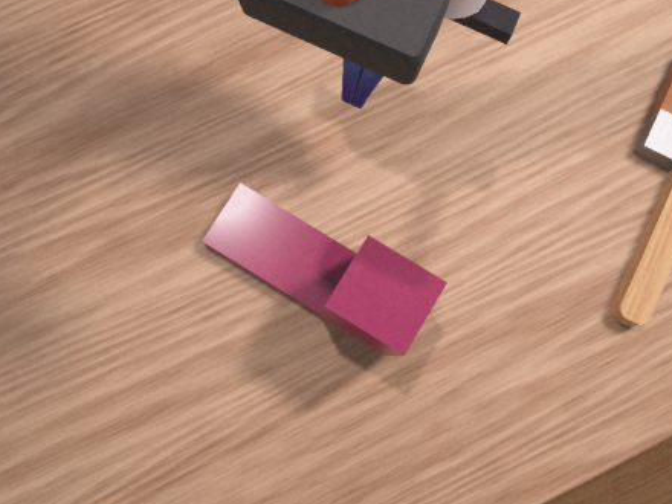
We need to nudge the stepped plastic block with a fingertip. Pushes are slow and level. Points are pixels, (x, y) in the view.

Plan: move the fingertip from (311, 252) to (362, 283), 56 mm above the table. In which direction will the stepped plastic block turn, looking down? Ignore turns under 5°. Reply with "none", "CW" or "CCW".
none
